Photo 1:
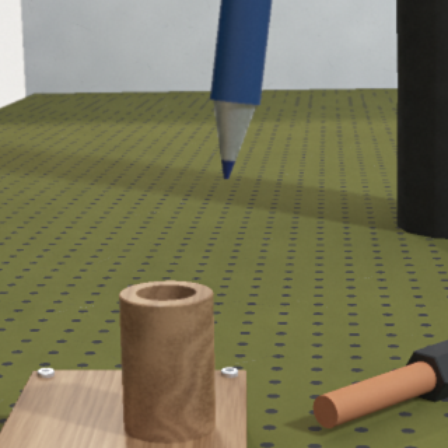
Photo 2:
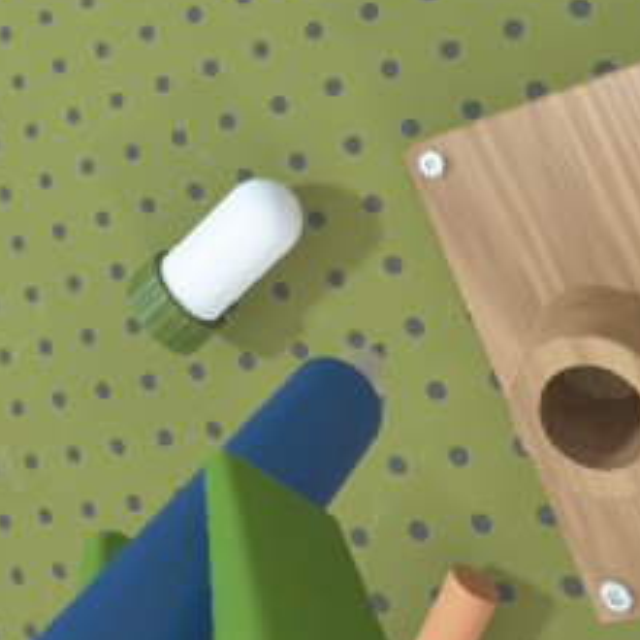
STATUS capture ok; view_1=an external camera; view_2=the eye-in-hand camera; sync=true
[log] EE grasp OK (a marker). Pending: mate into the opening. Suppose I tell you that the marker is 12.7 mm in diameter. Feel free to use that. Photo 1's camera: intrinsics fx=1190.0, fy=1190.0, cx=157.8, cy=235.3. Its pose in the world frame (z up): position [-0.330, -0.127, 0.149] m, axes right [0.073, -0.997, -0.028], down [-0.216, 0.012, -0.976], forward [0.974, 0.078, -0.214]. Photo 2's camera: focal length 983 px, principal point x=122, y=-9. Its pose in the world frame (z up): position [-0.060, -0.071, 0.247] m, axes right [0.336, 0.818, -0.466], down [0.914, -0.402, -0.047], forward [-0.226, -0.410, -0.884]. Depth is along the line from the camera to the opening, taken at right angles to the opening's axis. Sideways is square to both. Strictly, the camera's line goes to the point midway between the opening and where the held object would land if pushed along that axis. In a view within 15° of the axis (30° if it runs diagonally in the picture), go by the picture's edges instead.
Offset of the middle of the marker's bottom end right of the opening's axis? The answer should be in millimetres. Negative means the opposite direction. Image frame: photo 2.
-31.4
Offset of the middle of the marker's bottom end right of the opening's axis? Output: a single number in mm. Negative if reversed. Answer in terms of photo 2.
-31.4
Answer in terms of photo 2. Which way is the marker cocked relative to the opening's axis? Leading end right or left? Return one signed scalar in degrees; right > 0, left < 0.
2.0
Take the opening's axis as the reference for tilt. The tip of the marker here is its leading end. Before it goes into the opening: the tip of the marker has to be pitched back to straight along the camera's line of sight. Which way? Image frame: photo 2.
Away from the lens
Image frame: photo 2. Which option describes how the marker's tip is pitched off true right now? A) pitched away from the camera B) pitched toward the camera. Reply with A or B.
B
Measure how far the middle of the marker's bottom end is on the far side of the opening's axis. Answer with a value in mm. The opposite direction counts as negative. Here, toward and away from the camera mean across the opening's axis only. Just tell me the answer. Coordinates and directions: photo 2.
-6.4
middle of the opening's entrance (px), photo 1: x=166, y=292
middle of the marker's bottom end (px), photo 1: x=226, y=178
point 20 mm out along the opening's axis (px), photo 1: x=164, y=223
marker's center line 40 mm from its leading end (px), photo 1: x=244, y=19
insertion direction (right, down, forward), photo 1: [0.03, 0.98, 0.21]
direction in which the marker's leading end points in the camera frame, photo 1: [-0.10, 0.98, 0.14]
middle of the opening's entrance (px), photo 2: x=594, y=417
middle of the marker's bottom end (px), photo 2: x=381, y=347
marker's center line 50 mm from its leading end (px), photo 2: x=232, y=528
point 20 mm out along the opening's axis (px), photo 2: x=588, y=462
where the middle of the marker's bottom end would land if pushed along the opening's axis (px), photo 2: x=428, y=292
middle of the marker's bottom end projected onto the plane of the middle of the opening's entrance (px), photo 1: x=228, y=318
